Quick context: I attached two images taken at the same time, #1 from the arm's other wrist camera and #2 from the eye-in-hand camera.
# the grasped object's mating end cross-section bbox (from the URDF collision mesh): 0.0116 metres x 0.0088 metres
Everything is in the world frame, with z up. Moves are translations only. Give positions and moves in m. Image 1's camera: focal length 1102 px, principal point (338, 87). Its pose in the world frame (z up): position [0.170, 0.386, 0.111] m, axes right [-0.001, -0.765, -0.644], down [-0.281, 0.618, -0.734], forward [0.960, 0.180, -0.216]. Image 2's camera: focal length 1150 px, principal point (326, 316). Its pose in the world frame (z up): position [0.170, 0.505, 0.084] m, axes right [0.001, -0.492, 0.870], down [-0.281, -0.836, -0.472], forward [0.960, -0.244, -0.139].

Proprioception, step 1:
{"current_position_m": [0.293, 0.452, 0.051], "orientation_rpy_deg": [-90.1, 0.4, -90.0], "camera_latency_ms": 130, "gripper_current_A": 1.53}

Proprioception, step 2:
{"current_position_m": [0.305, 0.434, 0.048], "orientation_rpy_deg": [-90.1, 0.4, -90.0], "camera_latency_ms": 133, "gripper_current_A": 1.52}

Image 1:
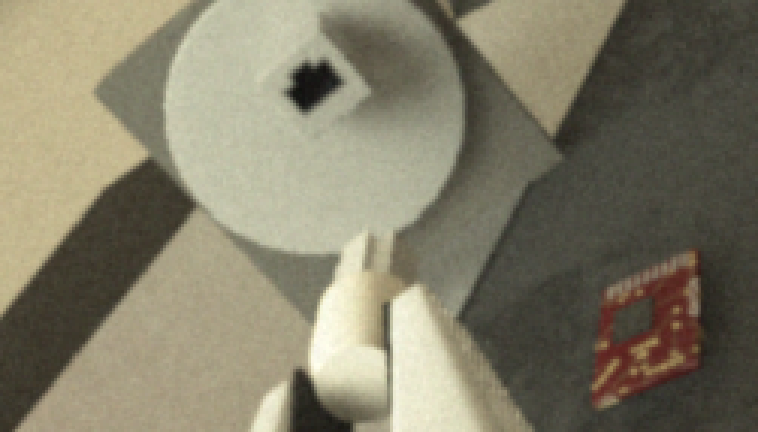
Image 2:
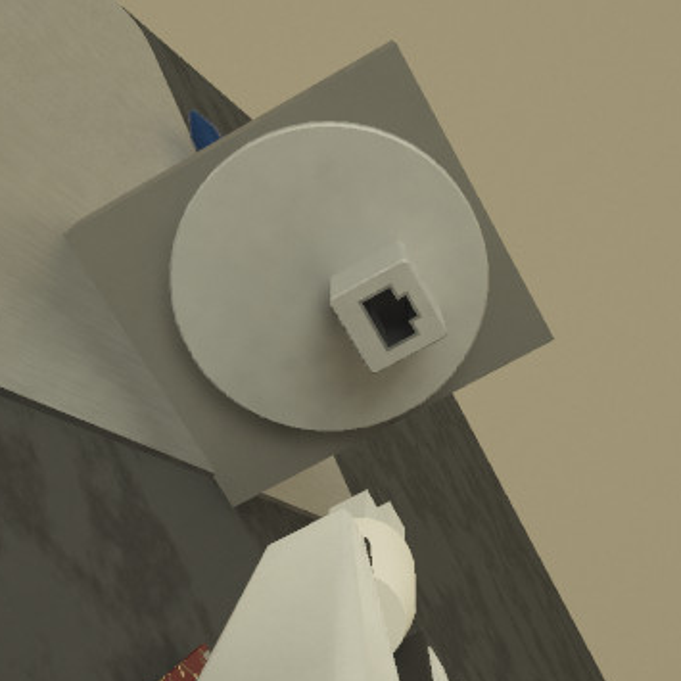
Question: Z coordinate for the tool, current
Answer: 0.048
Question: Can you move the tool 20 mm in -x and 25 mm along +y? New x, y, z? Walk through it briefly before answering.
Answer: Now at [0.305, 0.434, 0.048]
Move by [-0.020, 0.025, 0.000]
x: 0.305 - 0.020 = 0.285
y: 0.434 + 0.025 = 0.459
z: 0.048 + 0.000 = 0.048
=> [0.285, 0.459, 0.048]
